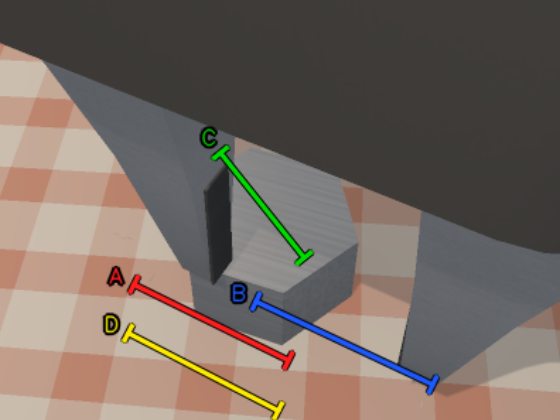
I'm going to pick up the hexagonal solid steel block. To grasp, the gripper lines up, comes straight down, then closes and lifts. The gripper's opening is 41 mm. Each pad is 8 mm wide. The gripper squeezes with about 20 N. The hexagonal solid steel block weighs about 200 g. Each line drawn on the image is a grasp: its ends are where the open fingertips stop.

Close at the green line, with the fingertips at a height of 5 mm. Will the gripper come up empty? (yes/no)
yes
